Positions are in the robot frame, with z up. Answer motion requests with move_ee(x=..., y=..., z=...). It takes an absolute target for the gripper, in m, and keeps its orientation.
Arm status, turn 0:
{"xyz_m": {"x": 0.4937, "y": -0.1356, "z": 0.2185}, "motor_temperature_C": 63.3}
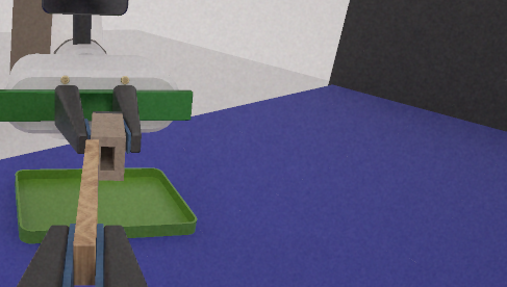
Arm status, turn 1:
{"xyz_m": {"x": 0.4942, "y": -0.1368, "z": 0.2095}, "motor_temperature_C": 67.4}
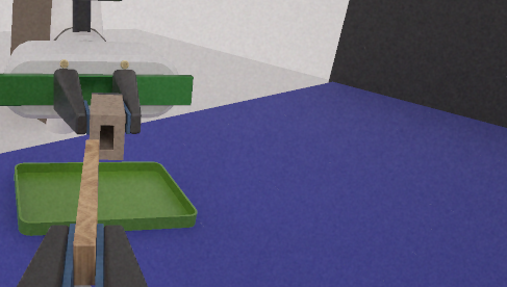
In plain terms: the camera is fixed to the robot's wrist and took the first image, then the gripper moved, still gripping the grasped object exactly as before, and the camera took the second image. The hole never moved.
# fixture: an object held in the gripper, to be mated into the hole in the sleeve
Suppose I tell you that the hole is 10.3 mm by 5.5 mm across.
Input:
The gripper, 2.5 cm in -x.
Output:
move_ee(x=0.4692, y=-0.1368, z=0.2095)

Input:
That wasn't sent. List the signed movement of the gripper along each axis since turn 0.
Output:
{"x": 0.0005, "y": -0.0012, "z": -0.0090}

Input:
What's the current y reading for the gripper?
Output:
-0.1368 m
